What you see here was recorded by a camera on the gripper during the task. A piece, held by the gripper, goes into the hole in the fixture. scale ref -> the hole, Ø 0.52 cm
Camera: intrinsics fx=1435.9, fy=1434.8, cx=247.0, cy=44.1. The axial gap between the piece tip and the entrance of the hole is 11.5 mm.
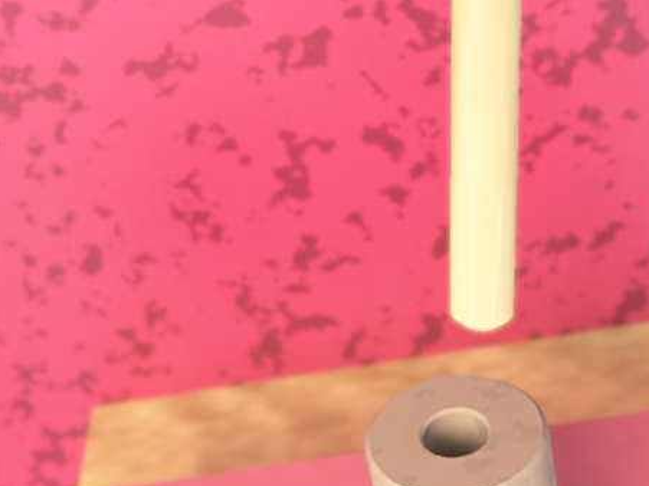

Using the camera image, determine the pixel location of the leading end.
(481,319)
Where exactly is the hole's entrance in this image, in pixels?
(454,432)
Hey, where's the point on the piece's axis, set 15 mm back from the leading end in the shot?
(484,139)
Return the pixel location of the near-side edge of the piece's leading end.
(484,331)
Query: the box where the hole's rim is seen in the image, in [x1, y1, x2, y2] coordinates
[422, 410, 487, 455]
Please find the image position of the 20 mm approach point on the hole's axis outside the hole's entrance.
(415,225)
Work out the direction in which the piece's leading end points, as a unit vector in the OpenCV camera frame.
[0.05, 0.93, 0.36]
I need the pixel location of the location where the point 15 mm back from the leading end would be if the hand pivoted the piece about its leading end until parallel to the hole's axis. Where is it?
(452,151)
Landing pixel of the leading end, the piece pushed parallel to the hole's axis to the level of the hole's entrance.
(501,436)
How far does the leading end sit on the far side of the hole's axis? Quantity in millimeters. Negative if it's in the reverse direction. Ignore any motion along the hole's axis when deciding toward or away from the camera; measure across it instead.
-1
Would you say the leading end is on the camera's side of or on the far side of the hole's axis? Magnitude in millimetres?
1 mm to the camera's side
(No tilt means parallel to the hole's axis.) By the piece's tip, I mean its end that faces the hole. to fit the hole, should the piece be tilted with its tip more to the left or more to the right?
right
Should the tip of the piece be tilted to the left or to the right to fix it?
The tip should be tilted to the right.
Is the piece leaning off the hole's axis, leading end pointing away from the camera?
No
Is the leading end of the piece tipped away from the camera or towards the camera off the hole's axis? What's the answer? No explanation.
Towards
